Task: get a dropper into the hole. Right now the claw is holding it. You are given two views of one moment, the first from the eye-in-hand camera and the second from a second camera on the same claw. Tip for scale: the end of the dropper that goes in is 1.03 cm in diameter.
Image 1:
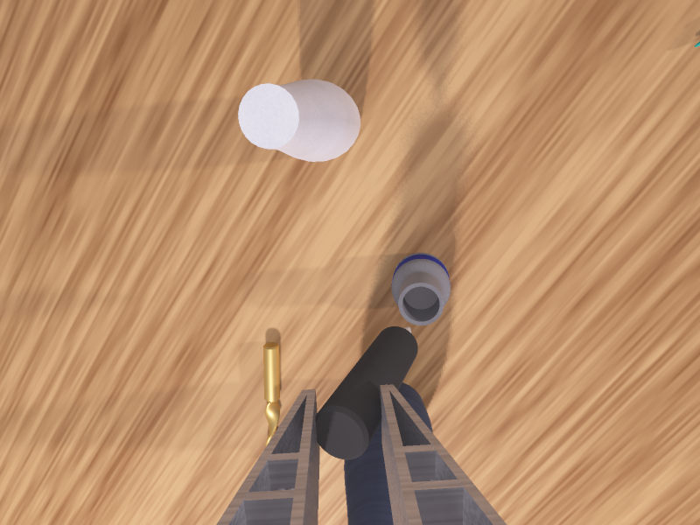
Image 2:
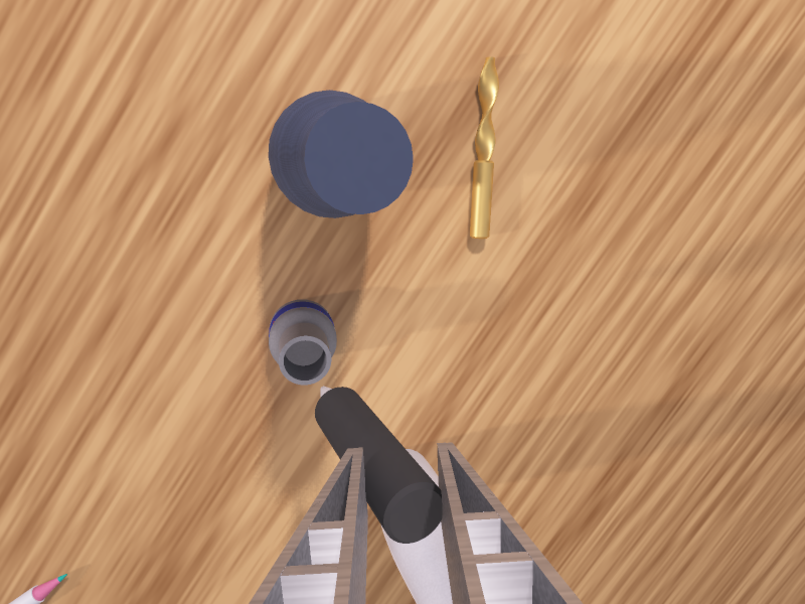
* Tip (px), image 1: (408, 329)
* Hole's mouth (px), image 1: (420, 304)
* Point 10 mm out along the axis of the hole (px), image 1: (421, 312)
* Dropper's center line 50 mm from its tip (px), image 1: (365, 394)
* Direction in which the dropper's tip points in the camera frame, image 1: [0.35, -0.24, 0.91]
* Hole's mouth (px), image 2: (305, 360)
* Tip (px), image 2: (323, 389)
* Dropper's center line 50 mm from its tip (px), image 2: (380, 466)
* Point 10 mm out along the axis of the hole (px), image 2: (306, 370)
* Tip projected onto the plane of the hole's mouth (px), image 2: (318, 359)
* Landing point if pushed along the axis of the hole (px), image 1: (409, 304)
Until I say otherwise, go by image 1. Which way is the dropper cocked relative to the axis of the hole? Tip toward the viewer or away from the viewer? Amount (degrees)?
0°
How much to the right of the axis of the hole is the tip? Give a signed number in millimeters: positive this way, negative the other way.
-4.7
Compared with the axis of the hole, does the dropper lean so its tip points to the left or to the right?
Right
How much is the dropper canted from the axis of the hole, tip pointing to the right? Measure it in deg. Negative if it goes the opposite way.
+12
